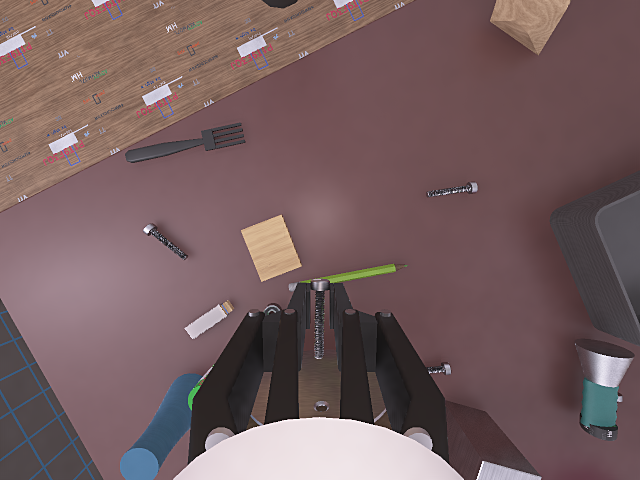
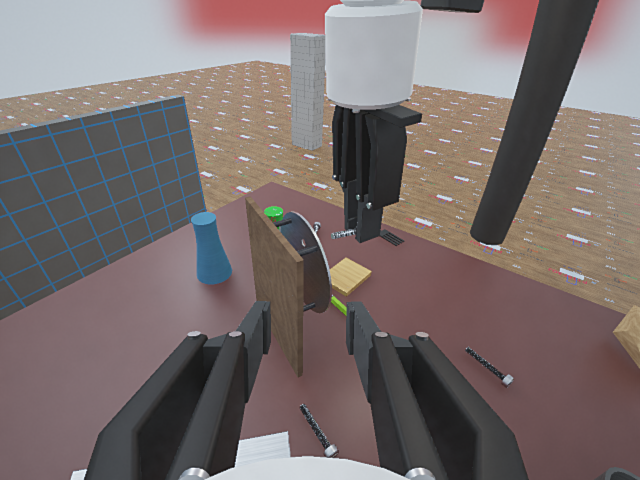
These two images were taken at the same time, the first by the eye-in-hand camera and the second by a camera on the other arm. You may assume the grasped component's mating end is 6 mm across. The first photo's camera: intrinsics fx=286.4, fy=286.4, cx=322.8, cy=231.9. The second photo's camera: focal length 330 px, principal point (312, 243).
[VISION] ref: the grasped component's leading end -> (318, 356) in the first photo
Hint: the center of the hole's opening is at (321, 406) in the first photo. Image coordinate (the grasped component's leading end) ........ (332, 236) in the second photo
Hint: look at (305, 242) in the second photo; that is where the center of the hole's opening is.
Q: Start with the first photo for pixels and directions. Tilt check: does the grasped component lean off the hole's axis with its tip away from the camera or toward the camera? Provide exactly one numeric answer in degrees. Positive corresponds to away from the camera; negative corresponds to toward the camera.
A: -3.5
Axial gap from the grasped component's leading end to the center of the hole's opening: 28.0 mm
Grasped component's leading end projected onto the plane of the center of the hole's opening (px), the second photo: (305, 244)
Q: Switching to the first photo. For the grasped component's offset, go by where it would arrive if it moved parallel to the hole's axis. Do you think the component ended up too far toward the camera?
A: No
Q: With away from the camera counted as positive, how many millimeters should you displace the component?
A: -3.4 mm
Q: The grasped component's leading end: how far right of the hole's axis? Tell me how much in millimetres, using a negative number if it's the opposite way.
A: -0.4
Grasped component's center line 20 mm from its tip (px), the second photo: (351, 232)
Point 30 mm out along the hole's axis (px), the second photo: (334, 232)
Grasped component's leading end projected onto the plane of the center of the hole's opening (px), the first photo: (320, 402)
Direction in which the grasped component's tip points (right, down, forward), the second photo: [-0.90, 0.19, -0.40]
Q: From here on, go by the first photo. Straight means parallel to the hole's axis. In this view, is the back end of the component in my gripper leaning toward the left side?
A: No
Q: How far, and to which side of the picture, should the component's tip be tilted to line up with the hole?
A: 3.5° to the right
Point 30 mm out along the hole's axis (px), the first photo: (319, 356)
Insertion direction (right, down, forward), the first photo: [0.04, 1.00, 0.05]
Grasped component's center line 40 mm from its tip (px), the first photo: (320, 288)
